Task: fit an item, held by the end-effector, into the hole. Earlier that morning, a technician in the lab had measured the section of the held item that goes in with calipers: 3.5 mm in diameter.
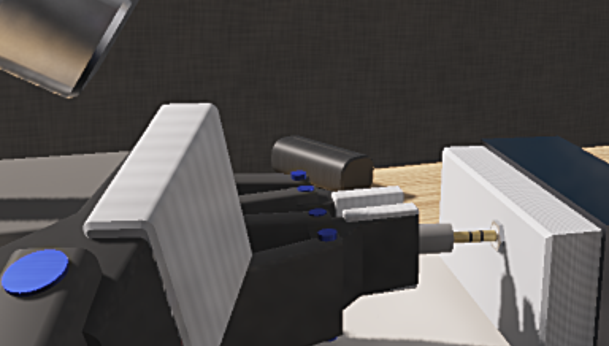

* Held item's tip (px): (495, 235)
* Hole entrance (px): (494, 236)
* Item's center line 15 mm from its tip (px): (446, 238)
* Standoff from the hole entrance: 0.8 mm
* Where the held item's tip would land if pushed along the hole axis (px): (498, 235)
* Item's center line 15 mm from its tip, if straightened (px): (447, 239)

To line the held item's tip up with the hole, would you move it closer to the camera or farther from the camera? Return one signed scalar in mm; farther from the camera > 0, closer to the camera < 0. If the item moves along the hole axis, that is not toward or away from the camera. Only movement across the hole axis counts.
+2.8

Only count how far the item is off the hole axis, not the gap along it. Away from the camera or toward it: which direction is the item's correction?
Away from the camera.

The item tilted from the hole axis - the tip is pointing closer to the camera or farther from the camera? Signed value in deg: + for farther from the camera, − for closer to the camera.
-3.7

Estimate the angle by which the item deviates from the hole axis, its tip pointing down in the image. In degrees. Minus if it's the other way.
+2.2

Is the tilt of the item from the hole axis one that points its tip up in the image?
No
